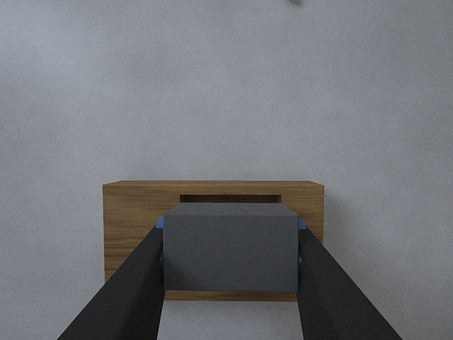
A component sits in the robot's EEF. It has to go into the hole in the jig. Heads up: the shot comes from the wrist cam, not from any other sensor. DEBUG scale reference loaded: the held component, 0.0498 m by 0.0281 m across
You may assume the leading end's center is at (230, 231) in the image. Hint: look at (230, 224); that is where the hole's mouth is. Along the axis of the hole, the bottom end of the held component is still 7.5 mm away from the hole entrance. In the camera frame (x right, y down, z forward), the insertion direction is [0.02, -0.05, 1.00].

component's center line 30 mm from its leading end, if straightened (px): (230, 253)
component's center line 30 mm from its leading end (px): (230, 250)

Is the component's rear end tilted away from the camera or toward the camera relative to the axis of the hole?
toward
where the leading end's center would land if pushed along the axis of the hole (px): (230, 226)

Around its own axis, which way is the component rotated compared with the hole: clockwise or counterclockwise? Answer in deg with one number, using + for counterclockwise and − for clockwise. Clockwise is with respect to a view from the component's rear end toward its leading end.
-0.2

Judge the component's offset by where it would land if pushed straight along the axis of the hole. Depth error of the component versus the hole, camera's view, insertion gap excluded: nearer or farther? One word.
farther
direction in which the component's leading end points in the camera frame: [0.02, 0.00, 1.00]
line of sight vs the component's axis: 13.6°
